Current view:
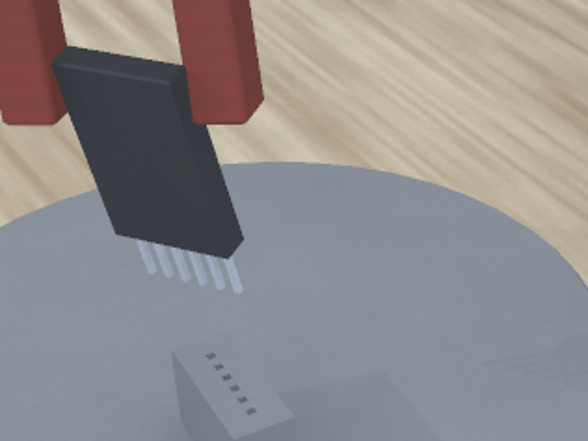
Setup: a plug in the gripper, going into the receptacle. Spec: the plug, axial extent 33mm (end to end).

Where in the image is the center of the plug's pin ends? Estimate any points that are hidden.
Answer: (195, 281)
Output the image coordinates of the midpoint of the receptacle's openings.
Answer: (231, 382)
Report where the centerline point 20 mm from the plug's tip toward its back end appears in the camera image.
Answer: (149, 155)
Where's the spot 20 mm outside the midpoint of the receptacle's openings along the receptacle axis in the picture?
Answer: (214, 248)
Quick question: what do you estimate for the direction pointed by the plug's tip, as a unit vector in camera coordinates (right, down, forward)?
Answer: [0.13, 0.78, 0.62]
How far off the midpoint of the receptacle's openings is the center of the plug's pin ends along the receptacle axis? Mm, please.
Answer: 12.9 mm
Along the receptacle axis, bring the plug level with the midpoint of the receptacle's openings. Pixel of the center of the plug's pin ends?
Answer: (206, 365)
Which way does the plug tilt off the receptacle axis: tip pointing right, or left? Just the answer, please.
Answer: Right
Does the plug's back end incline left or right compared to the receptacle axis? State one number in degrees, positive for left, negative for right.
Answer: 9
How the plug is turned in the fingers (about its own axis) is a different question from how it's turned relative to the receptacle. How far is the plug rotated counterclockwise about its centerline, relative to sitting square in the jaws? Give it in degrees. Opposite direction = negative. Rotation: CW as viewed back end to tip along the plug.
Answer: -17
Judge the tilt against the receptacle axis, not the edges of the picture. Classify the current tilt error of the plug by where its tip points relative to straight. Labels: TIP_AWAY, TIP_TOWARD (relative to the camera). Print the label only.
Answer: TIP_AWAY
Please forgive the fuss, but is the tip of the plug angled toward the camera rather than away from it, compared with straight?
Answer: No
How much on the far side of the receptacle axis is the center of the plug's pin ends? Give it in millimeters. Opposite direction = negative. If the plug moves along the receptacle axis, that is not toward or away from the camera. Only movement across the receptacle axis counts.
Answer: 4.0
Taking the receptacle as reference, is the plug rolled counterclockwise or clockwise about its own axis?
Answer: Counterclockwise
